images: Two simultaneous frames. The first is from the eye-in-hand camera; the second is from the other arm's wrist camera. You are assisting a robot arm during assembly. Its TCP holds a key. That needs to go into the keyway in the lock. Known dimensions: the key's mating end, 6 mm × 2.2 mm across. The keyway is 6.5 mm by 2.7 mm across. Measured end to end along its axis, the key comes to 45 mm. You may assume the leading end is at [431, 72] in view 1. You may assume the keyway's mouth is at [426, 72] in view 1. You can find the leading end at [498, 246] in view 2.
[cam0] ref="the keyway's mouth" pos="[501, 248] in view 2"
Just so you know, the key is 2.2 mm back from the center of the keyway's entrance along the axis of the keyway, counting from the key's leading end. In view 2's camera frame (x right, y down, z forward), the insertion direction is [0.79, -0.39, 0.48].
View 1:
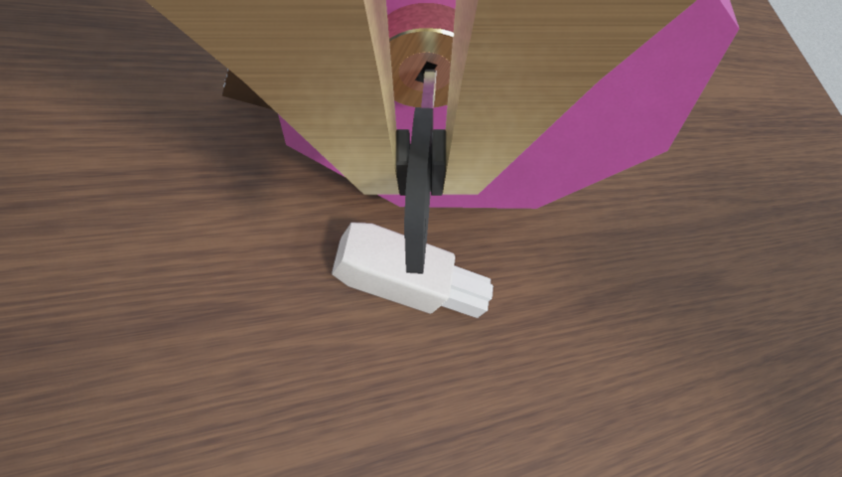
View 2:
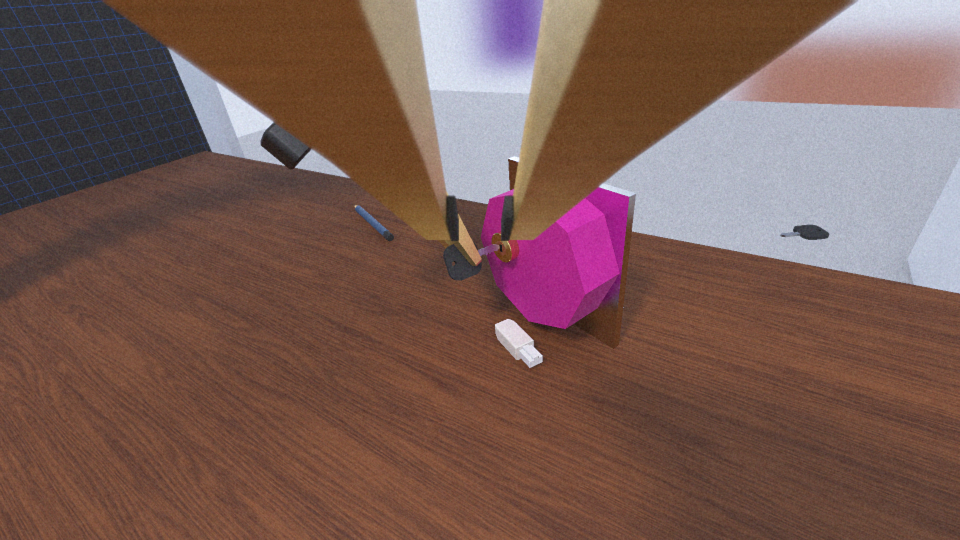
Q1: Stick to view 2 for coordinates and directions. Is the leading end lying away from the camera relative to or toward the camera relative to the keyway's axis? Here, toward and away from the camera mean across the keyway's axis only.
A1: toward
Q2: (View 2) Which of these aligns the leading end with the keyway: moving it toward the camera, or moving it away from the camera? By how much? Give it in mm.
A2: away, 1 mm
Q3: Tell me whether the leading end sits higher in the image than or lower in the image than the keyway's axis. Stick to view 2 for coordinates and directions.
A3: higher
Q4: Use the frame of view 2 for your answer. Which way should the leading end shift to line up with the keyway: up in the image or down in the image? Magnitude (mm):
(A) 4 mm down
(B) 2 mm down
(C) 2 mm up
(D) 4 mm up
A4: B
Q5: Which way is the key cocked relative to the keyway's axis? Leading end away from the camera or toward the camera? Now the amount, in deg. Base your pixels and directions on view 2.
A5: toward, 3 degrees
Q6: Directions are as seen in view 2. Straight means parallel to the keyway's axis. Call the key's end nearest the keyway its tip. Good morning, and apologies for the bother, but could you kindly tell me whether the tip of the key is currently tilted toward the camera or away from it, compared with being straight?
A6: Toward
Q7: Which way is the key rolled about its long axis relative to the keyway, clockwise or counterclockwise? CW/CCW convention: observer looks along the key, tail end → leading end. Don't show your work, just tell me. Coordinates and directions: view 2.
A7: counterclockwise
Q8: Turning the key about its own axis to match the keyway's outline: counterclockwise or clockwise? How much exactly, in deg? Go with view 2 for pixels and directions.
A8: clockwise, 24 degrees
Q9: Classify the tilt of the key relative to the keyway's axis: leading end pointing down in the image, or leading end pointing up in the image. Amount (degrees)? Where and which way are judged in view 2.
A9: down, 4 degrees
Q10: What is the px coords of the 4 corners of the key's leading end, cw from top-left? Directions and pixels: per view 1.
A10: [425, 69], [436, 69], [436, 76], [425, 75]
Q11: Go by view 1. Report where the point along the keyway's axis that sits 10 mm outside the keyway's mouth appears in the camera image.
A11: [426, 107]
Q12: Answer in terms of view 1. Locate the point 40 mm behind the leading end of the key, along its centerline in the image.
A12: [416, 227]
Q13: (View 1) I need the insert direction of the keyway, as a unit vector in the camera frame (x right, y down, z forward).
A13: [0.00, -0.87, 0.49]
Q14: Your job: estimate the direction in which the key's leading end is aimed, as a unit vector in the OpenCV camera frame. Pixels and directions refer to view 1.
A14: [0.08, -0.84, 0.53]
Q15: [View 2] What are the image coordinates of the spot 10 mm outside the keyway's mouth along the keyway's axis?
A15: [490, 252]
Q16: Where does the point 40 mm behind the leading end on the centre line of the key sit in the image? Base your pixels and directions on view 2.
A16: [453, 263]
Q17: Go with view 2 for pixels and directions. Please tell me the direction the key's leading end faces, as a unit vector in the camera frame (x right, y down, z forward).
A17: [0.84, -0.34, 0.42]
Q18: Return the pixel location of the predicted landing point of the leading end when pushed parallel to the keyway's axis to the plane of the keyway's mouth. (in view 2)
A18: [500, 245]
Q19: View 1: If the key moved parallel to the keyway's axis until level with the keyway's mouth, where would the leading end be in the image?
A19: [430, 65]
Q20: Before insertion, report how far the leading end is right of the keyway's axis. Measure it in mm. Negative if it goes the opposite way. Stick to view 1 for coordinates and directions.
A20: 1
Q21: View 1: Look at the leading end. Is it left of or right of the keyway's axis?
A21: right
